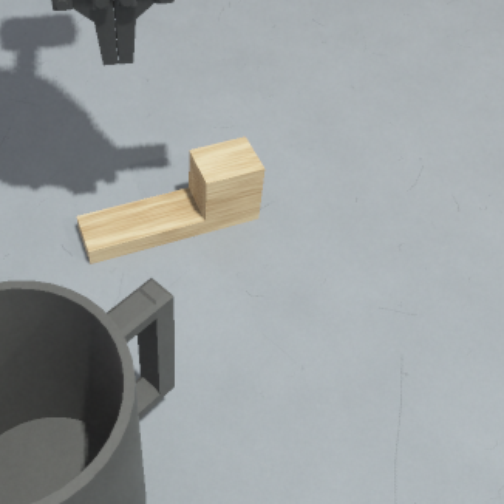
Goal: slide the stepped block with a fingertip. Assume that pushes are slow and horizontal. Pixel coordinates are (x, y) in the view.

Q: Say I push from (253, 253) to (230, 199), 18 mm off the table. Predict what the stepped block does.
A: It slides, and turns counterclockwise by about 10° (seen from above).
